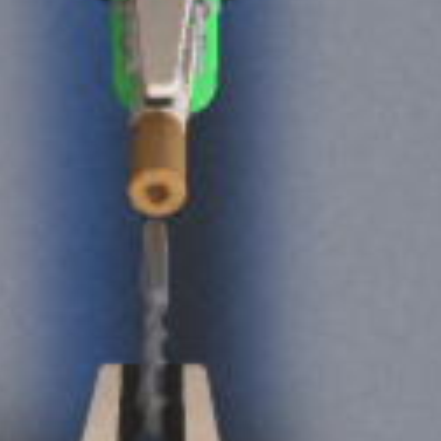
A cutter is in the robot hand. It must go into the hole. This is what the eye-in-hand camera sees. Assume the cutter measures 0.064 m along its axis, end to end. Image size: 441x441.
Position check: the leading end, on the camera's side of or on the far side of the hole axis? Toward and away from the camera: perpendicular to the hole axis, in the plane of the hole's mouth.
Far side

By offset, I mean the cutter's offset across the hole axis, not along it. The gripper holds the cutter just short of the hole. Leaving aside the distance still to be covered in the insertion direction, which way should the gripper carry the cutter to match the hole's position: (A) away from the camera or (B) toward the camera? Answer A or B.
B

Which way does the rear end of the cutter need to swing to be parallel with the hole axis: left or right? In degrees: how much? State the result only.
0°

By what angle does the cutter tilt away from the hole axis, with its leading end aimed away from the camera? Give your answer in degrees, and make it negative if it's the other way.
19
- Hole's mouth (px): (156, 193)
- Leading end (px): (155, 230)
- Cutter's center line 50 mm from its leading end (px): (153, 366)
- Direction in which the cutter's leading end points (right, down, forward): [0.01, -0.34, 0.94]
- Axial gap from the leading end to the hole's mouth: 4.1 mm
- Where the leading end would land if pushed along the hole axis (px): (155, 214)
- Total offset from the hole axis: 4.0 mm
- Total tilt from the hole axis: 19°
